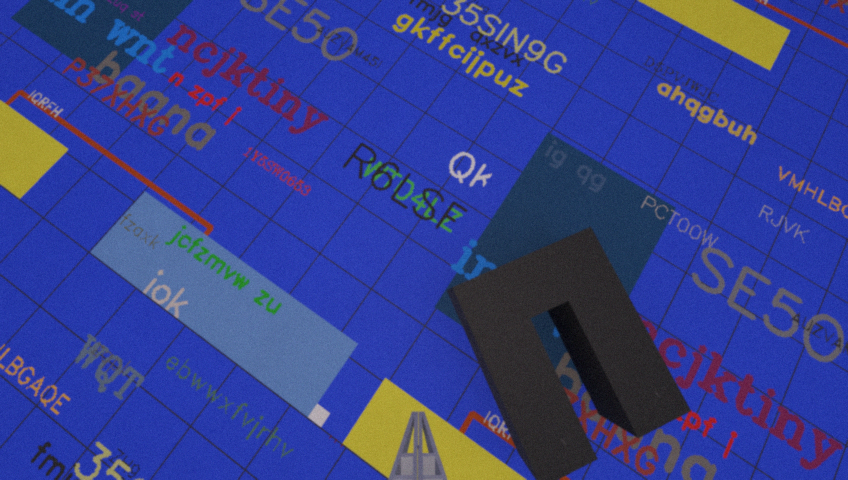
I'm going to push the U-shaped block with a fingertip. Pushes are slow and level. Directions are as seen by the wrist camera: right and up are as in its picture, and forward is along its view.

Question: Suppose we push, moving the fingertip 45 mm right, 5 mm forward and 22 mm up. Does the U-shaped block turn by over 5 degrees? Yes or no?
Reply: No
